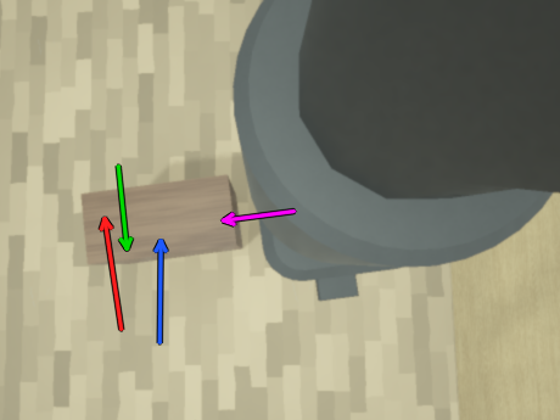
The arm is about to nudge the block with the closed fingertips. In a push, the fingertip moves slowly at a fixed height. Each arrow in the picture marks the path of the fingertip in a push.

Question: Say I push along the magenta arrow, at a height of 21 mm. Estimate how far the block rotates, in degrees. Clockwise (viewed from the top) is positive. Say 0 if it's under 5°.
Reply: 0
